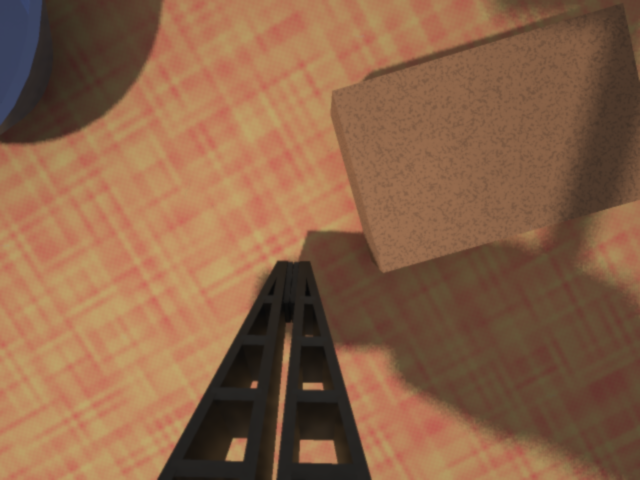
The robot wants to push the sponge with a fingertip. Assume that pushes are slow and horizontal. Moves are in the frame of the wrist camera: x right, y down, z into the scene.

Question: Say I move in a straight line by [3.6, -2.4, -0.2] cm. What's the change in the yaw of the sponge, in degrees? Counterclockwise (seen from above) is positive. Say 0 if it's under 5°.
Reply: 0

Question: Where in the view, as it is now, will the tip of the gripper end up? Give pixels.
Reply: [392, 207]

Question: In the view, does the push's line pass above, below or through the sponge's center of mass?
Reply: Through it

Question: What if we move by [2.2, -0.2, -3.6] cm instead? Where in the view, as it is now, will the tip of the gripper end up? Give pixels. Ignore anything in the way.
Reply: [368, 278]
